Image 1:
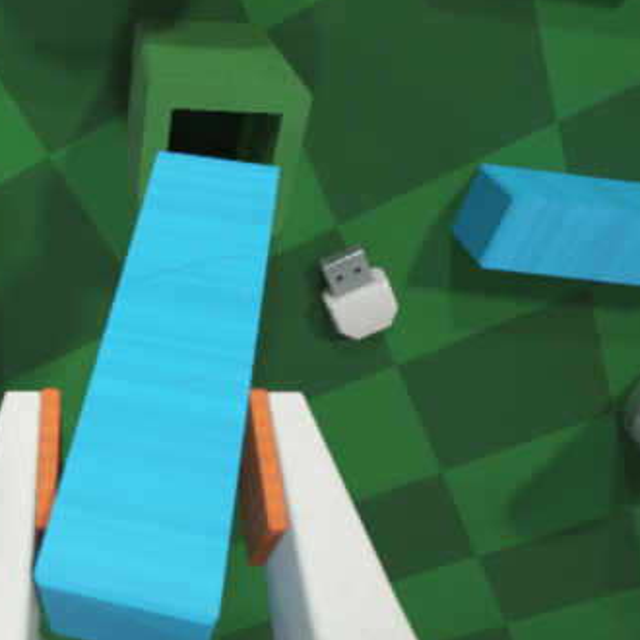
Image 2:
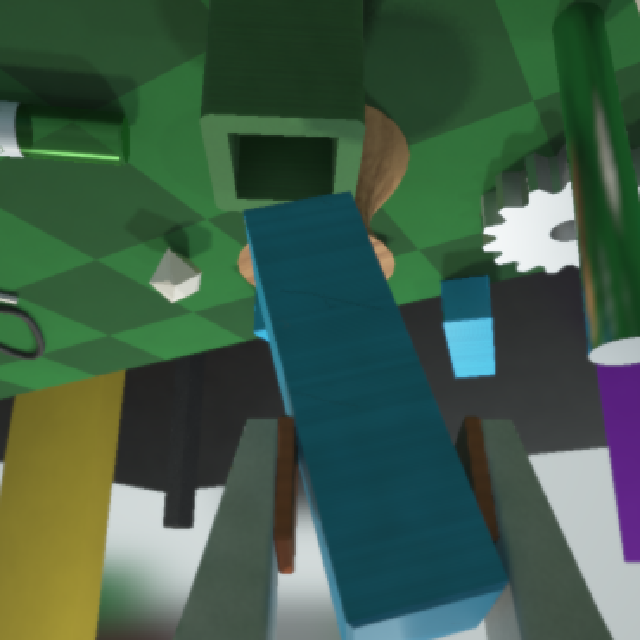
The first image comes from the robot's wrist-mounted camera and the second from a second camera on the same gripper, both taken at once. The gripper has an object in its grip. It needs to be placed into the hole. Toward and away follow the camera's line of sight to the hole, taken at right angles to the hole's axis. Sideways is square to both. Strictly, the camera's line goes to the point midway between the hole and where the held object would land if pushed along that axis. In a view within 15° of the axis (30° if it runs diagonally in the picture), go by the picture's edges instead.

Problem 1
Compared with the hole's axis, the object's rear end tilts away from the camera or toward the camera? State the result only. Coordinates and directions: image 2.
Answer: Toward
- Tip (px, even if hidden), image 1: (212, 202)
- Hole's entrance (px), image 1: (218, 164)
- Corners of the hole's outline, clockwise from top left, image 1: (171, 108), (283, 113), (261, 215), (159, 210)
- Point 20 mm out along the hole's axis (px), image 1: (234, 210)
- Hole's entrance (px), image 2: (284, 170)
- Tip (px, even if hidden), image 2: (299, 239)
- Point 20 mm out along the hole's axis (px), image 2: (281, 255)
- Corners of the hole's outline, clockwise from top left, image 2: (227, 133), (338, 137), (332, 202), (236, 199)
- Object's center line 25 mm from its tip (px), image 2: (329, 334)
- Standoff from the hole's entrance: 16.4 mm
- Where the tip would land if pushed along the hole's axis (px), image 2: (301, 169)
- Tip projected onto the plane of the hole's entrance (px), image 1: (201, 165)
